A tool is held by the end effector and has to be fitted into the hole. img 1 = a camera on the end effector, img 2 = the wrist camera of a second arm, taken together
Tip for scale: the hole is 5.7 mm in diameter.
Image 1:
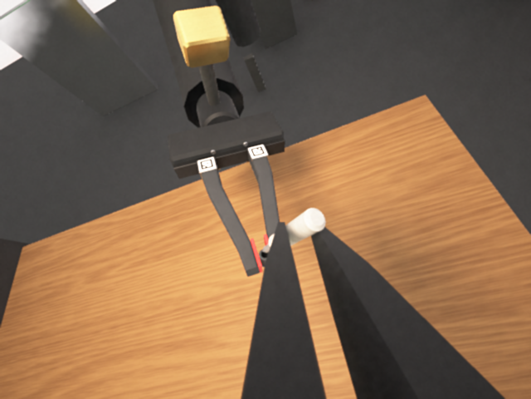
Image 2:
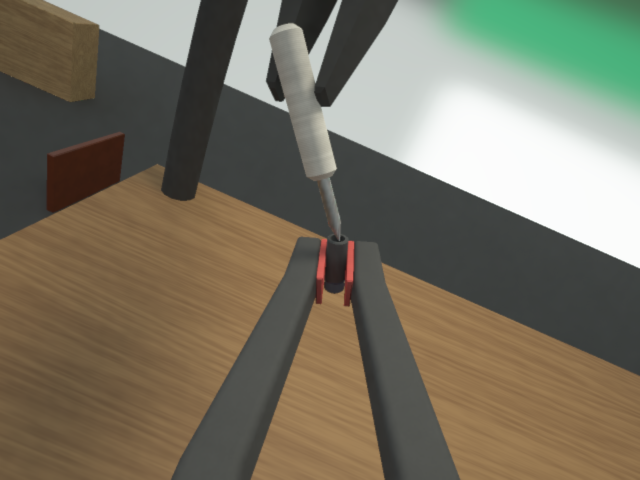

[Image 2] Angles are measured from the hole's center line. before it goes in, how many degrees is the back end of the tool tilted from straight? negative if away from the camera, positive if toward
-11°

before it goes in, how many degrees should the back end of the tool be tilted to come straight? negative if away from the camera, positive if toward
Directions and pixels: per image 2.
+11°

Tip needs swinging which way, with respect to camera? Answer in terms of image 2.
Away from the camera.

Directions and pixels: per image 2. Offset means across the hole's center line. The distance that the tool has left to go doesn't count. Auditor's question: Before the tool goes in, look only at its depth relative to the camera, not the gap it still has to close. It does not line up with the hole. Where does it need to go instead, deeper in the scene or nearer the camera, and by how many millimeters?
Deeper in the scene, 2.4 mm

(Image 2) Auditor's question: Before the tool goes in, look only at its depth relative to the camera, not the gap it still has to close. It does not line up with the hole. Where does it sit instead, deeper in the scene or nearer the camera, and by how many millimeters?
Nearer the camera, 2.4 mm

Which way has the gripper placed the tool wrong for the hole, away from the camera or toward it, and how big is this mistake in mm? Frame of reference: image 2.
Toward the camera, 2.4 mm.

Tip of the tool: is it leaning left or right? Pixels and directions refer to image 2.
Right.

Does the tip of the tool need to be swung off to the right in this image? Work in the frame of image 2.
No.
